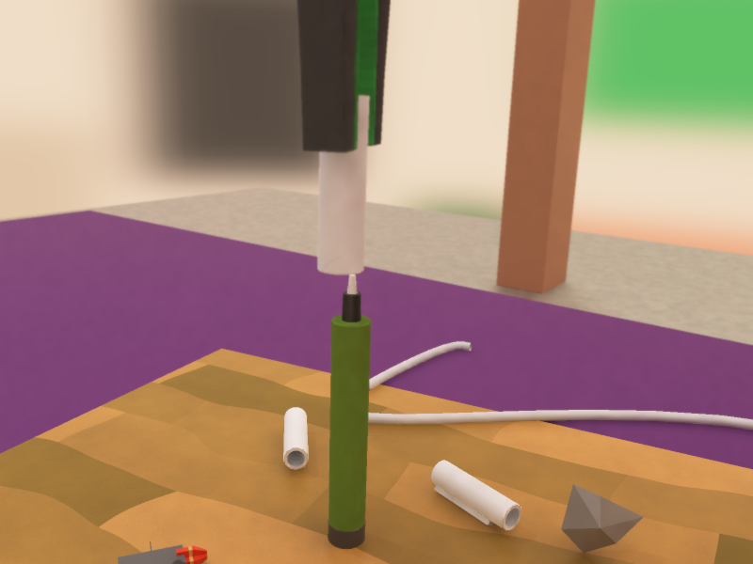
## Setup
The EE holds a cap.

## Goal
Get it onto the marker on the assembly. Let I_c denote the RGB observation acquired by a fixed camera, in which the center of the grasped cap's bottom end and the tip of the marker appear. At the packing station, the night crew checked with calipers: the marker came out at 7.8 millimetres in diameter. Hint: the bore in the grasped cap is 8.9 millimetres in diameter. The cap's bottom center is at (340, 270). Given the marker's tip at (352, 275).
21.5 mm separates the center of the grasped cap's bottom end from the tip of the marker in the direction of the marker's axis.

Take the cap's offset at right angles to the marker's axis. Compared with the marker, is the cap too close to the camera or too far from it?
Too close
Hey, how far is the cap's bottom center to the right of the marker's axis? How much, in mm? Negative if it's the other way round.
-3.8
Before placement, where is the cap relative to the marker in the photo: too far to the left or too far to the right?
It's too far to the left.
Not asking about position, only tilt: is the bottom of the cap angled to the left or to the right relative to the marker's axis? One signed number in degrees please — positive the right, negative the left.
0
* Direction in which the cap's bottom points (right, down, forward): [-0.04, 0.97, 0.23]
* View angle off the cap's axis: 77°
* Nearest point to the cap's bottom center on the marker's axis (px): (353, 220)
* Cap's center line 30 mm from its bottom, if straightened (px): (342, 158)
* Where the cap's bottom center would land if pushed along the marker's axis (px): (339, 344)
